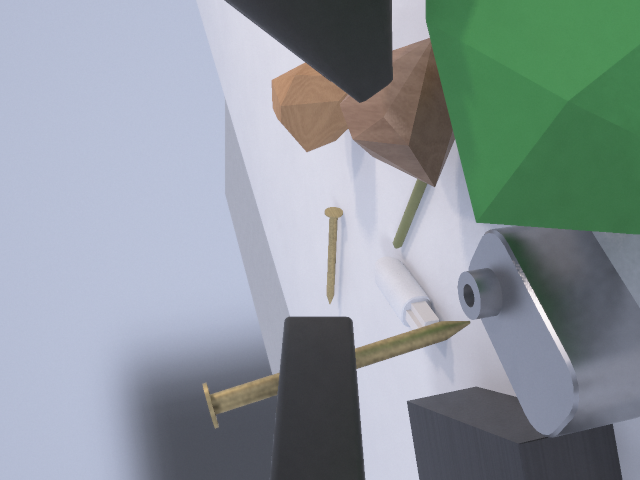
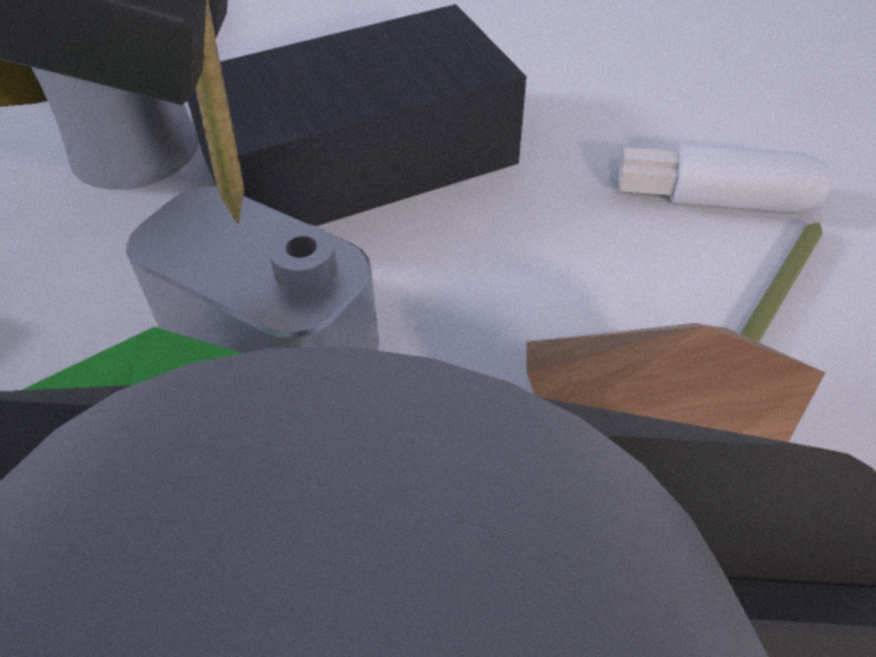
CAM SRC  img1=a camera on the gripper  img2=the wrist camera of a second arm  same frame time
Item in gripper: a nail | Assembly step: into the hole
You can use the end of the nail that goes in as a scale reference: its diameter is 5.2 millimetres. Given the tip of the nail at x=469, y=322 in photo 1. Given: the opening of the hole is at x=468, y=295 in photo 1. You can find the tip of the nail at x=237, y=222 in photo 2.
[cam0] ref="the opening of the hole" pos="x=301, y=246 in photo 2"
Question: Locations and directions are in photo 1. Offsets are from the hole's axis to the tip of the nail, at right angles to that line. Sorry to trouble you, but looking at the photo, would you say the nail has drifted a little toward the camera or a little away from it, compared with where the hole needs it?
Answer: toward
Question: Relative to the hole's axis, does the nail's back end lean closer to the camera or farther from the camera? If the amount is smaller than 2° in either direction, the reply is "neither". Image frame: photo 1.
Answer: farther
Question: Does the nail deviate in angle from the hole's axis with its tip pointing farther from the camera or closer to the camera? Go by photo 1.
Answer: closer
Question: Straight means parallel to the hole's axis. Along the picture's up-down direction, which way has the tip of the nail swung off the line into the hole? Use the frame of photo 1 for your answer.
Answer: Upward
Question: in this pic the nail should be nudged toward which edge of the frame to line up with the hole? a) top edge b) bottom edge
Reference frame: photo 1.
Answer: a
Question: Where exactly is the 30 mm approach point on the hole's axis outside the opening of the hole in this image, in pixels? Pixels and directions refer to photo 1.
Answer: x=369, y=312
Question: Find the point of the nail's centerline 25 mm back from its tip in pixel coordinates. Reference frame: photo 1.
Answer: x=382, y=350
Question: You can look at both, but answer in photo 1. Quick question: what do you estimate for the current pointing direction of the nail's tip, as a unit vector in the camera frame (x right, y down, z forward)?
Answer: [0.95, -0.27, 0.18]
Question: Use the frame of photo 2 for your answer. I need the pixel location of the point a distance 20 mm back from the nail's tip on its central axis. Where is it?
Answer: x=219, y=134
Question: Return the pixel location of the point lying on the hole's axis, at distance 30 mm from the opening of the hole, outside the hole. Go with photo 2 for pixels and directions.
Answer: x=278, y=128
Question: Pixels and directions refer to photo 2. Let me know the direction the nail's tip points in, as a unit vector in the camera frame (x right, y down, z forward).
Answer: [0.01, 0.75, 0.66]
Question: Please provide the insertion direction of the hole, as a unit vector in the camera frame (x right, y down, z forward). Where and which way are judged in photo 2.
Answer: [0.02, 0.65, 0.76]
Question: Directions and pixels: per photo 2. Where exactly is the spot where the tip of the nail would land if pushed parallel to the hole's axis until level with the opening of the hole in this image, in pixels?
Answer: x=243, y=243
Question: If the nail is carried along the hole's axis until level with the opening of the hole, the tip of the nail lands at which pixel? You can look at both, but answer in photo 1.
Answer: x=490, y=318
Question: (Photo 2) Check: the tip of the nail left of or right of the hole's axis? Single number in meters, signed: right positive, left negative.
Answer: -0.0117
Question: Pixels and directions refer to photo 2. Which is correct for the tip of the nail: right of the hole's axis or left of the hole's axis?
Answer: left
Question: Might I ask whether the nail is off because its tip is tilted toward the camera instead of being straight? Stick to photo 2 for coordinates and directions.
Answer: Yes
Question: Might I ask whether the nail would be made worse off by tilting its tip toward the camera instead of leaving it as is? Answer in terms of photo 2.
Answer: Yes
